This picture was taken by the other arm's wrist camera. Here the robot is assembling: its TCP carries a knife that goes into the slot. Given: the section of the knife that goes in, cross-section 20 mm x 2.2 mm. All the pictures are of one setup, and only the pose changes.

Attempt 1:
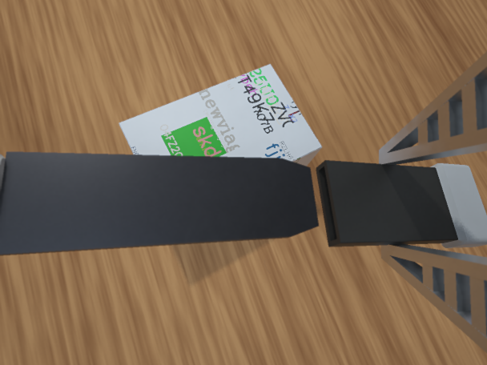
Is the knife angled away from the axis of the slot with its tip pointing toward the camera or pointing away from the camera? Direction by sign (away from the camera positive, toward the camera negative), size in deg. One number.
-1
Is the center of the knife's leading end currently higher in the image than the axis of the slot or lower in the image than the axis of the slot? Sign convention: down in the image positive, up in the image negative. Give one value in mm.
-1.6
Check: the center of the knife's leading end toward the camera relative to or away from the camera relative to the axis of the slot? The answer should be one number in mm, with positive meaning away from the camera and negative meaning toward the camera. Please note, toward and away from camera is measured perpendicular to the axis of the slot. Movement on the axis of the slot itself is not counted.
-5.5

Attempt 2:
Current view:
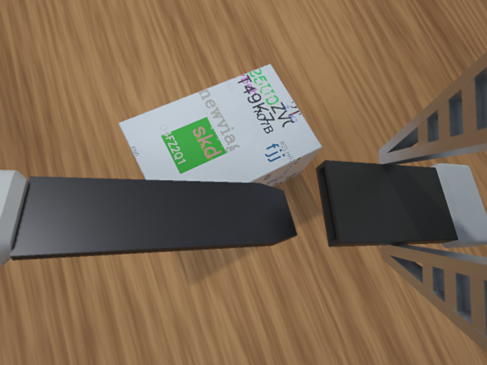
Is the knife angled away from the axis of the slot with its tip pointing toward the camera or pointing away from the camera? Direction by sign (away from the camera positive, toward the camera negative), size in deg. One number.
4
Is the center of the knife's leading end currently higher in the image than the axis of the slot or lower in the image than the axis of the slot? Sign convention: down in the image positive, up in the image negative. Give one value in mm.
3.0
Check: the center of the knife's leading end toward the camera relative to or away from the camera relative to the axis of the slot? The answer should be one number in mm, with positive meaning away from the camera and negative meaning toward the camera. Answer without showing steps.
9.4

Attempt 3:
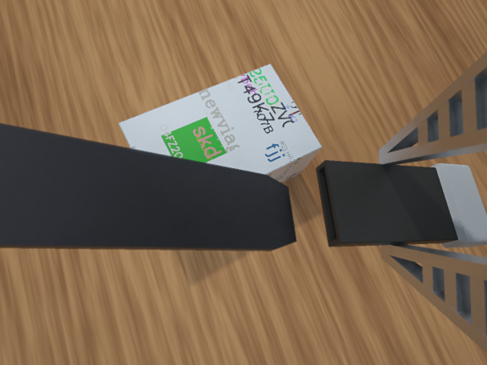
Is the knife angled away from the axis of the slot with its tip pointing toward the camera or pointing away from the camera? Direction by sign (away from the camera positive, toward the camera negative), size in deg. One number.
18
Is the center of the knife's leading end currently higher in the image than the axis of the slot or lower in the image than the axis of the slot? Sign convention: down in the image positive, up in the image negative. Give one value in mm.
3.2
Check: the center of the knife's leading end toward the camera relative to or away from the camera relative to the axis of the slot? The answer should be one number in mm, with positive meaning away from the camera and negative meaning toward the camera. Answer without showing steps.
1.1

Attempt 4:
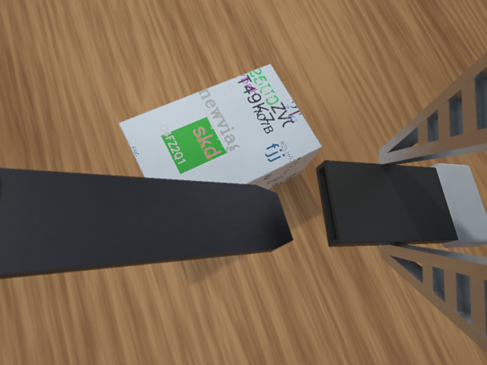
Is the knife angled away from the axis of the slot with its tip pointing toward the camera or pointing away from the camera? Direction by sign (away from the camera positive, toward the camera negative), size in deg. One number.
19
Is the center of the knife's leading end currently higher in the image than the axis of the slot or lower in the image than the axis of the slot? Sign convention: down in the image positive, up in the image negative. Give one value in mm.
4.2
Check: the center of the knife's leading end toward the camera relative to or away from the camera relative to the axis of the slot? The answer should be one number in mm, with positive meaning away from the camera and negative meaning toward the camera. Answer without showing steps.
9.2

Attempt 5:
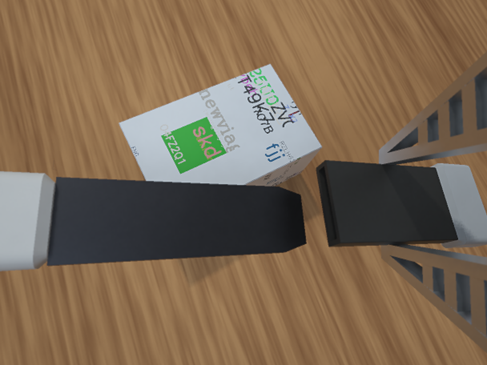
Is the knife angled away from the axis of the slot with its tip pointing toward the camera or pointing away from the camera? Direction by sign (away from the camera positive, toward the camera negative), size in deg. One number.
6
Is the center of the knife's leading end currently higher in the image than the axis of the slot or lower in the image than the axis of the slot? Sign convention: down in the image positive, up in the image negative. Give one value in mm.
4.9
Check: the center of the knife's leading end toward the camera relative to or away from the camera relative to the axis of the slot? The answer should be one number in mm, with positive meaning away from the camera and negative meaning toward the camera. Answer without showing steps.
11.9

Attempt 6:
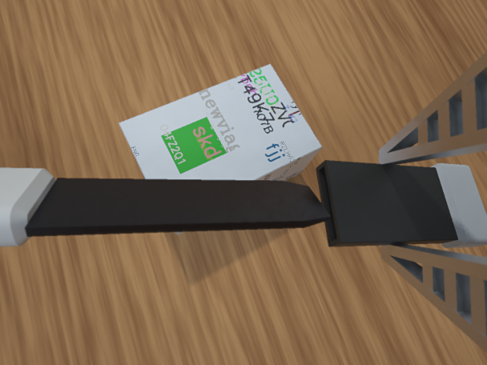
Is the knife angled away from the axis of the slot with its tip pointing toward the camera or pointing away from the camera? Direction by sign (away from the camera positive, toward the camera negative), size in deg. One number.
-3
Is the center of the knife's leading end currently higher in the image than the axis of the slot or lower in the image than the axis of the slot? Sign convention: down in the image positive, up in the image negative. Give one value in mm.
-0.2
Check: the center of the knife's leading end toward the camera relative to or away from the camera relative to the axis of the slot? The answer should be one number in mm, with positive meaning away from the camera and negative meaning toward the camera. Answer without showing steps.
-0.2

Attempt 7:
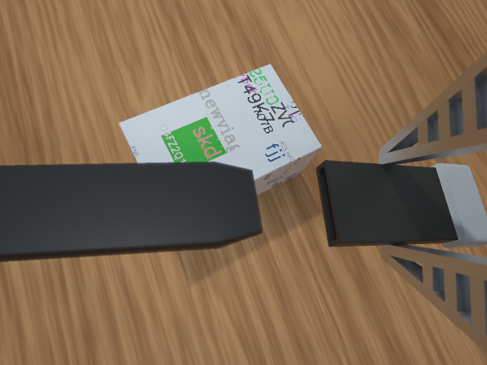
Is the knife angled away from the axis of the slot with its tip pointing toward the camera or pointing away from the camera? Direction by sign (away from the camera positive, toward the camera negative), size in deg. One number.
-10
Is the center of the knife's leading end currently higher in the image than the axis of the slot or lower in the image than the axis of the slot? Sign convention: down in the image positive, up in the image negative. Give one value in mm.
-0.5
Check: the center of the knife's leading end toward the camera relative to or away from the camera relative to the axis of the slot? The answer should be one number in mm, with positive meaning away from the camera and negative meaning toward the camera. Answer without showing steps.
-18.4

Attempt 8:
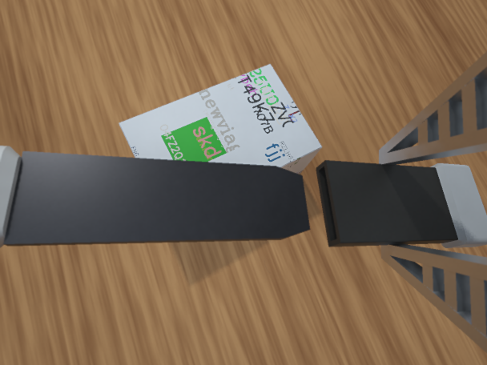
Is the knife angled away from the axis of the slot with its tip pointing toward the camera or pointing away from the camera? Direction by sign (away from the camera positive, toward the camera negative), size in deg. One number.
0
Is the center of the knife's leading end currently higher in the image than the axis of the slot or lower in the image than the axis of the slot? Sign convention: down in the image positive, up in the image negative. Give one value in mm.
0.0
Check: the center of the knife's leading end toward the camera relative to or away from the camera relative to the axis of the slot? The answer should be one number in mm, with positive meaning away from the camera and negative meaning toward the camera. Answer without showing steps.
0.0
